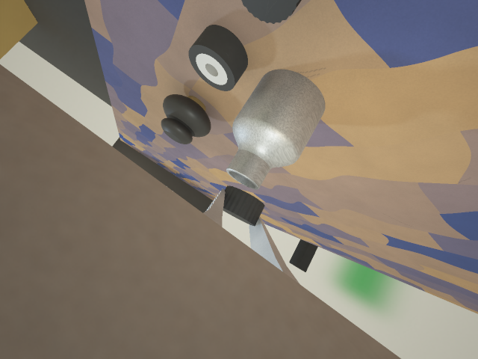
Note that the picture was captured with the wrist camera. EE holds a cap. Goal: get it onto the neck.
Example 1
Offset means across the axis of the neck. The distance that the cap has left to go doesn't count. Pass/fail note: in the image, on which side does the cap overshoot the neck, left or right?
Right
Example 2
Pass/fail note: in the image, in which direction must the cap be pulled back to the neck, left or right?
Left
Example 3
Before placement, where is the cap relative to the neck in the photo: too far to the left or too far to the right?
It's too far to the right.
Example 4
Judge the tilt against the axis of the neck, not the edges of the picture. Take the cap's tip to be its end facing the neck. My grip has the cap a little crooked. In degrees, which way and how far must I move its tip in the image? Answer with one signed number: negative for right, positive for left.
-3°
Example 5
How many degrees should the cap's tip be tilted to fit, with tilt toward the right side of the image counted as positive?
3°
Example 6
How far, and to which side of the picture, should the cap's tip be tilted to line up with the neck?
3° to the right
